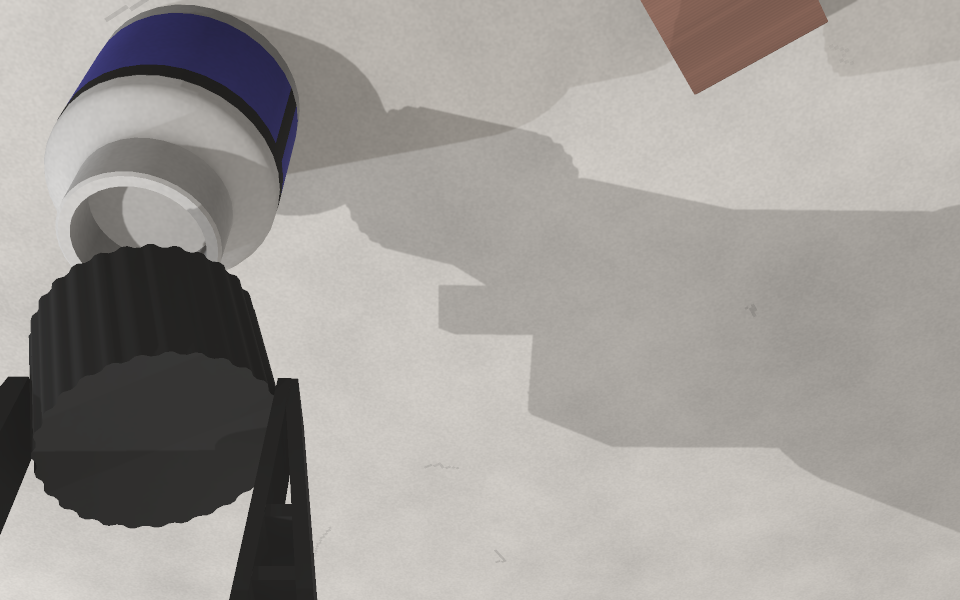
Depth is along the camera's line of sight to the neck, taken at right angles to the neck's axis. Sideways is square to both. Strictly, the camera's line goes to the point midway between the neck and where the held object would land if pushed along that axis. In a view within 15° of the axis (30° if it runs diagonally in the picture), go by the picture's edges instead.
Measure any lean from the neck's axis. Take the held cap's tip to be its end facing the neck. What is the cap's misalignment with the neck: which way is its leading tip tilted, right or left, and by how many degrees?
Left, 17 degrees
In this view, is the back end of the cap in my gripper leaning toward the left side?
No
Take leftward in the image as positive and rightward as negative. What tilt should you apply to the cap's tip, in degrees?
-17°
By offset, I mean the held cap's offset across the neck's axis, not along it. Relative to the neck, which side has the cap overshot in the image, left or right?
Right
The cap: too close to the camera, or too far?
Too far
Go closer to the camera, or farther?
Closer.
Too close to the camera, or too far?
Too far.
